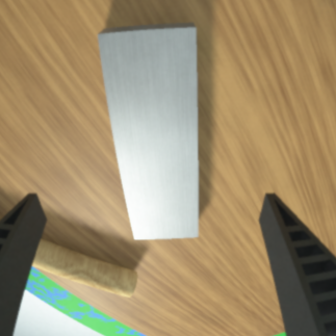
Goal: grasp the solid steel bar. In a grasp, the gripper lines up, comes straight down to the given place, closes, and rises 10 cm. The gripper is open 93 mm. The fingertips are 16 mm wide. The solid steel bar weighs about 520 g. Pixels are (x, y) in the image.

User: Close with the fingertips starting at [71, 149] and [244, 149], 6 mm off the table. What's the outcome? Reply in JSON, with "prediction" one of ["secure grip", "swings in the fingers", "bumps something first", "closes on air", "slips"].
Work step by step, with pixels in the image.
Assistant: Way in: clear.
The fingers overlap it by 7 mm from their tips.
Width at the pads: 41 mm
Once gripped, the pads press on it head-on.
Weight: about 520 g
Center of mass: [157, 151], 0 mm horizontally from the middle of where it's gripped
The pads can hold that.
Answer: {"prediction": "secure grip"}
